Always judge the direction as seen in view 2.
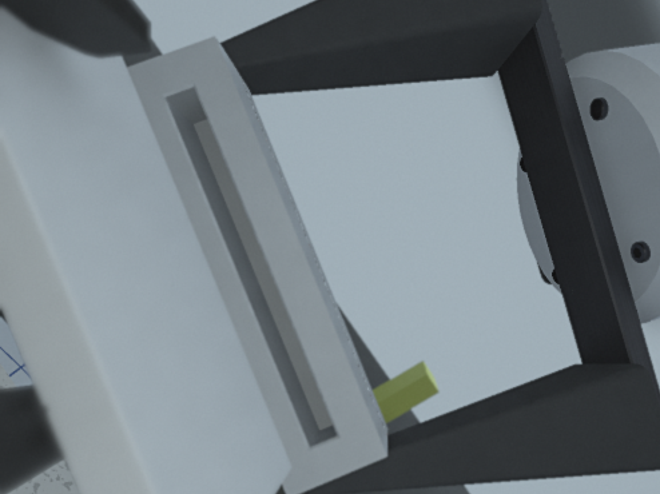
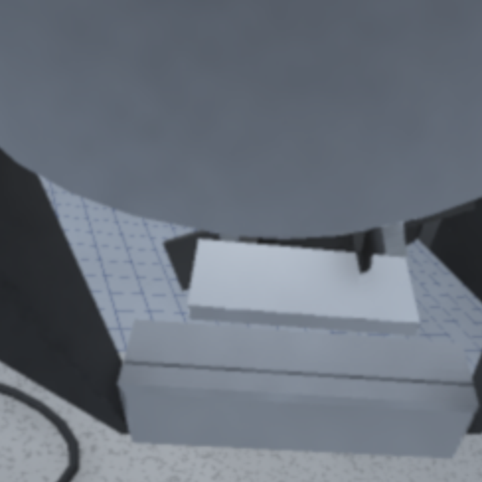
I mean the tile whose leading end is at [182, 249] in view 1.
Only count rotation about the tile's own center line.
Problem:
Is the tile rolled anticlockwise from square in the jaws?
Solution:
No
